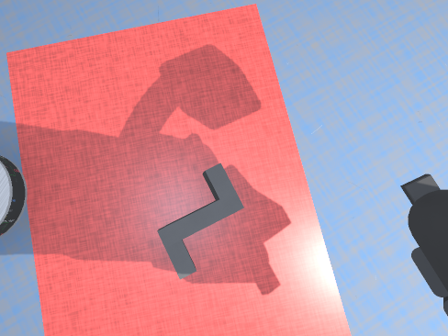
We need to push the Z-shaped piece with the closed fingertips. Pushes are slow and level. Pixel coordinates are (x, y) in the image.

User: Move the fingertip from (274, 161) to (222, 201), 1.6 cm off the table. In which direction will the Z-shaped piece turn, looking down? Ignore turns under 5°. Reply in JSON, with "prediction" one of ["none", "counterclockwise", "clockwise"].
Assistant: {"prediction": "none"}
